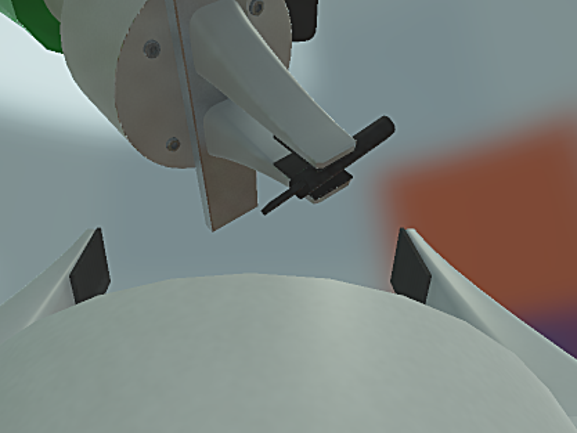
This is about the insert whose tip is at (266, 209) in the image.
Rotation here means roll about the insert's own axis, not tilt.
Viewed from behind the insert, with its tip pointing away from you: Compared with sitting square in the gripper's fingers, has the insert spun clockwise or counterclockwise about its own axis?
counterclockwise

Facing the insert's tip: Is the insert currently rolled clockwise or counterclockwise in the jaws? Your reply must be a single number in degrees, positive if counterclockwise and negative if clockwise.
-31
